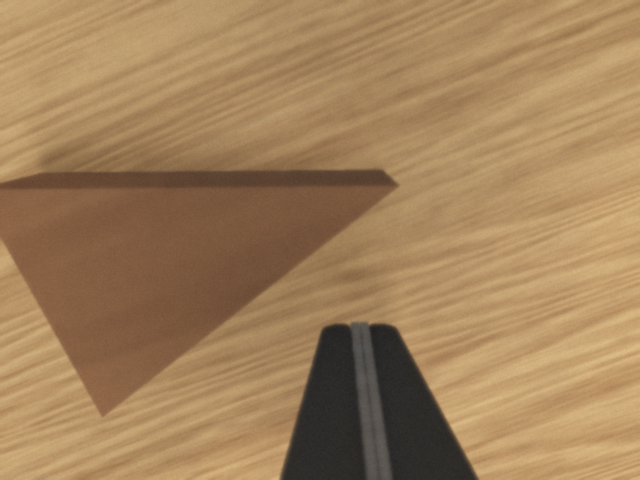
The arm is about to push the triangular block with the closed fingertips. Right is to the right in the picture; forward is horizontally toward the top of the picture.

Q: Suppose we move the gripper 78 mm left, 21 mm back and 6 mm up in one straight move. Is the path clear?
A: No

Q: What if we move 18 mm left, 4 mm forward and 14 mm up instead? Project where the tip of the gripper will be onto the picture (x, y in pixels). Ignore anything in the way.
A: (271, 349)

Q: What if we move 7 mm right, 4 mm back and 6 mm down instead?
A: (383, 337)
